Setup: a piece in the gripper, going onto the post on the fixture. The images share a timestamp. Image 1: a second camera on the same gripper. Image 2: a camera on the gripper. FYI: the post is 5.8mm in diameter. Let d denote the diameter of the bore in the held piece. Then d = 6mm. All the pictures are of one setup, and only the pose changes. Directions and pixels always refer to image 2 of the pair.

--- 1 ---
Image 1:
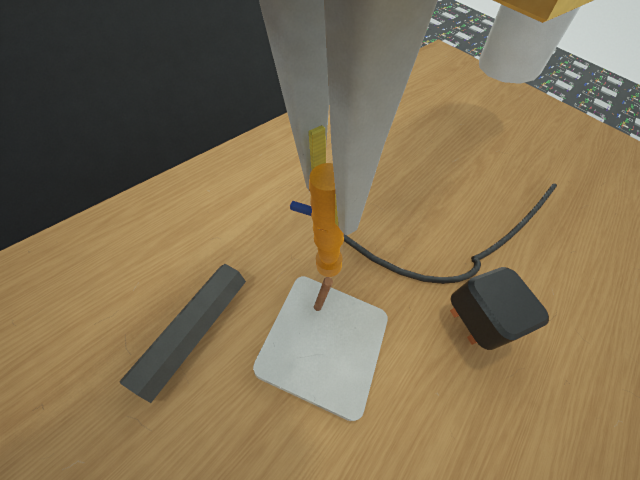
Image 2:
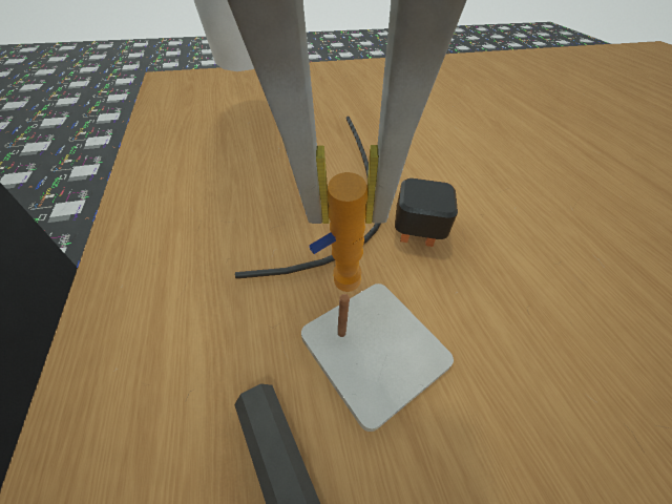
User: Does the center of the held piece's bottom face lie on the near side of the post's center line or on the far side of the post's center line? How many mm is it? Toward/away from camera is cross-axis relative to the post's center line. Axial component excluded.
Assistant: 5 mm to the near side
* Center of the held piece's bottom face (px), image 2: (347, 279)

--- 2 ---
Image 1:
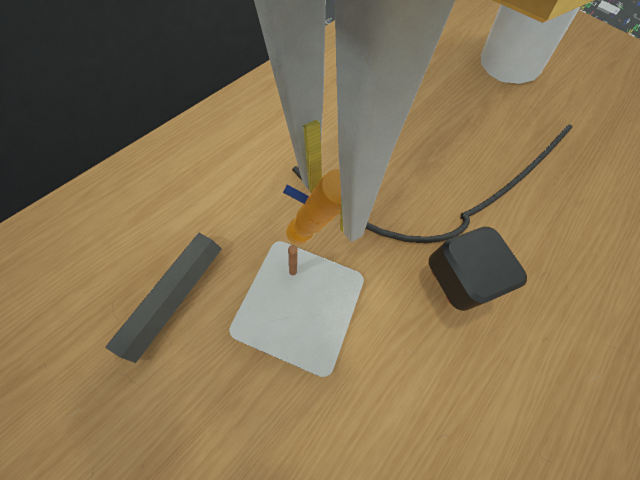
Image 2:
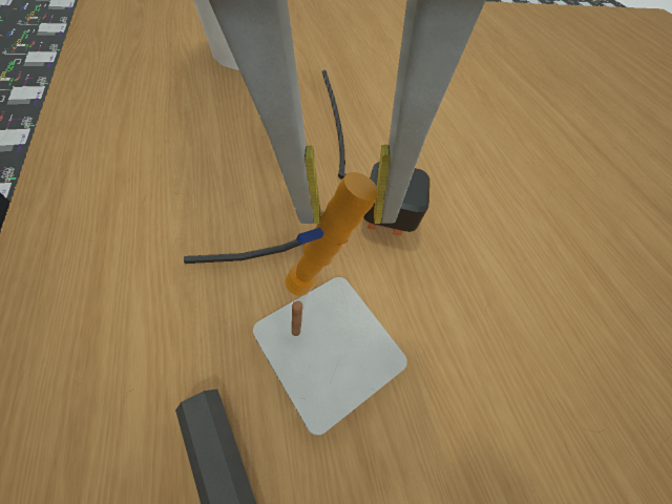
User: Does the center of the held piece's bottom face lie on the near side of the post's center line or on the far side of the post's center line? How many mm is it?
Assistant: 4 mm to the far side
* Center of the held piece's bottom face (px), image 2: (298, 283)

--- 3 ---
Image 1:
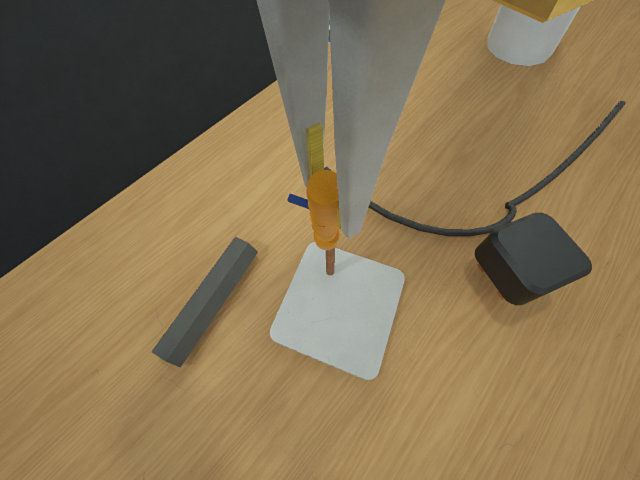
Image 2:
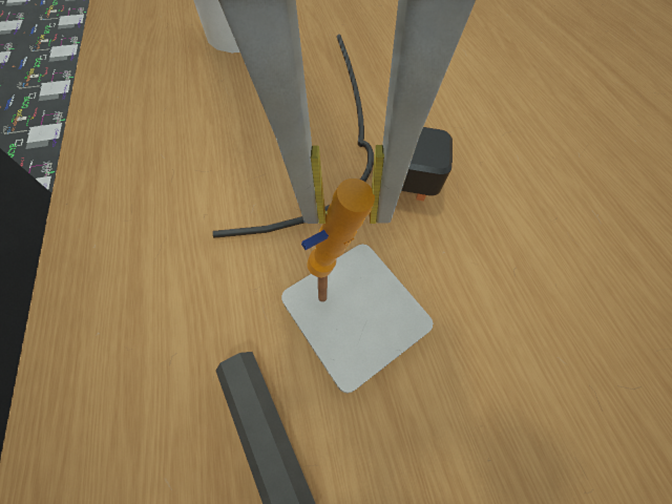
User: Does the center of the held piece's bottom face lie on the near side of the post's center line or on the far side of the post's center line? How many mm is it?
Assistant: 2 mm to the near side
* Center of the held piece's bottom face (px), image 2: (320, 265)
